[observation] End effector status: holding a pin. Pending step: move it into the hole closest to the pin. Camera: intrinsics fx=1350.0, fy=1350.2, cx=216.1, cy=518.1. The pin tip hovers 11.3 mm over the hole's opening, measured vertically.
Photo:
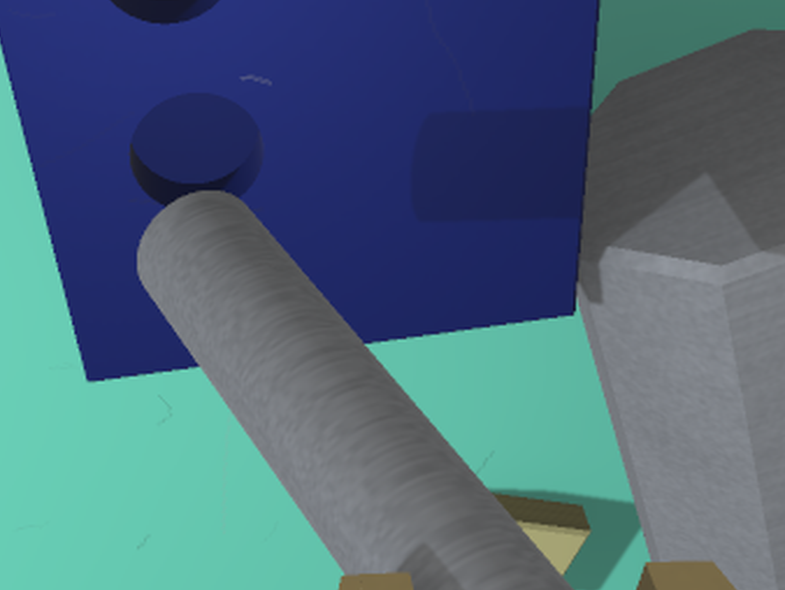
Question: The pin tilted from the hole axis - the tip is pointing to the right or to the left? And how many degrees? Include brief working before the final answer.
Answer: Tip at (197, 249)
30 mm back along its center line: (370, 473)
If it were straight, that would be at (219, 504)
The difference has a component of 154.4 px to the right
At about 14.64 px/mm, that's 154.4 / 14.64 = 10.5 mm
Its rear end leans asin(10.5 / 30) = 20° that way, so its tip points to the left
=> left, 20 degrees

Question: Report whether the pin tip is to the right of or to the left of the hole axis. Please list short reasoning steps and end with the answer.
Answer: Tip at (197, 249), hole at (196, 154)
Gap along the axis ≈ 11.3 mm
Pushed straight in, it lands at (190, 175)
Its miss has a component of 8.0 px to the left
Scale that way ≈ 11.29 px/mm
Offset = 8.0 / 11.29 = 0.7 mm
=> left

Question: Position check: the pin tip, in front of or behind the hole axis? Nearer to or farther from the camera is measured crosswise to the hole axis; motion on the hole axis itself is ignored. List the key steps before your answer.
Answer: Tip at (197, 249), hole at (196, 154)
Gap along the axis ≈ 11.3 mm
Pushed straight in, it lands at (190, 175)
Its miss has a component of 20.3 px away from the viewer
Scale that way ≈ 9.98 px/mm
Offset = 20.3 / 9.98 = 2.0 mm
=> behind

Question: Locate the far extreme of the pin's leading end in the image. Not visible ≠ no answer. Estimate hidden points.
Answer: (201, 301)

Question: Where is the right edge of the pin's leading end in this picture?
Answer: (255, 230)

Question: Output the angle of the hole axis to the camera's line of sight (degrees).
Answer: 31 degrees

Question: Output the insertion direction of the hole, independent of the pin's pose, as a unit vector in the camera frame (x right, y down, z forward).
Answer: [-0.06, -0.72, 0.70]

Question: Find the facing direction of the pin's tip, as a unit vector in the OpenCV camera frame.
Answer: [-0.41, -0.65, 0.65]

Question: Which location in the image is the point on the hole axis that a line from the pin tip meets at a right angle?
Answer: (203, 227)

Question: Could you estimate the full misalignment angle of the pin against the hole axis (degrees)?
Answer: 21 degrees

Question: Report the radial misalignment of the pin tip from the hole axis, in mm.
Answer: 2.2 mm
